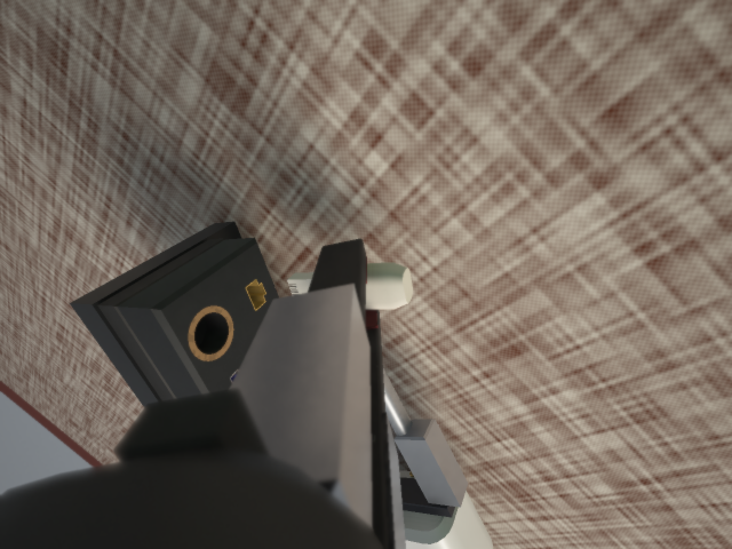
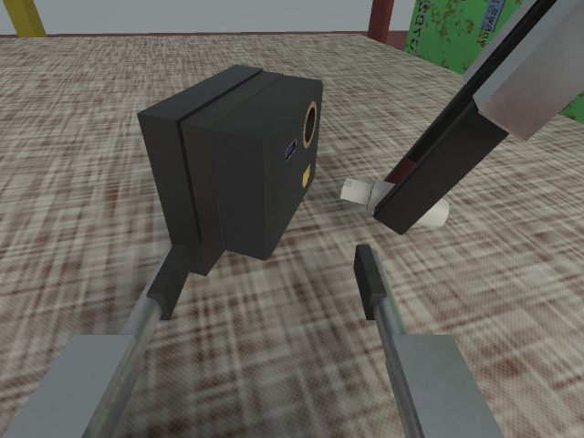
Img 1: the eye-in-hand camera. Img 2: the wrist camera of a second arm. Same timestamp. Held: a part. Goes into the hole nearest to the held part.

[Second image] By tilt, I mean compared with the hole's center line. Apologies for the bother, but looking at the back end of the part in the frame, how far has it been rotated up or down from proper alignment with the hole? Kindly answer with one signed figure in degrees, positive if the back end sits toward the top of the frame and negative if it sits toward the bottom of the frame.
-2.6°

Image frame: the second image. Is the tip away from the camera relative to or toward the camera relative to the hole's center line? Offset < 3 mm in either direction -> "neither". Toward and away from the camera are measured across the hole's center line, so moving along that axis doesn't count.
Away

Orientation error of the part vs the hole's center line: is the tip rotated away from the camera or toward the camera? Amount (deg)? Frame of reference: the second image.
Toward, 1.6°

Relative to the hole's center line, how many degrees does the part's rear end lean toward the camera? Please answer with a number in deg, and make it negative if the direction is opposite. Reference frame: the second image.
-1.6

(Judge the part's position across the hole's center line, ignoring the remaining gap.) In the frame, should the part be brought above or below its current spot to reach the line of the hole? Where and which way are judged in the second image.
Above
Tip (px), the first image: (294, 287)
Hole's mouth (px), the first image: (255, 294)
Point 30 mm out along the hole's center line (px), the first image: (308, 296)
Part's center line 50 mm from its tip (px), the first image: (399, 285)
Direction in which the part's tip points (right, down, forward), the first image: [-0.91, 0.03, 0.41]
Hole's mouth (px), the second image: (306, 175)
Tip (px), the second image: (343, 187)
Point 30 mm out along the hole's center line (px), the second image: (360, 187)
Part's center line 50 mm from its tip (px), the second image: (437, 212)
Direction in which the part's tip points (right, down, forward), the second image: [-0.94, -0.27, 0.20]
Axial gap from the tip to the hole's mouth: 20.7 mm
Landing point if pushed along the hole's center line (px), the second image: (306, 179)
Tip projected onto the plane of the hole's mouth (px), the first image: (259, 287)
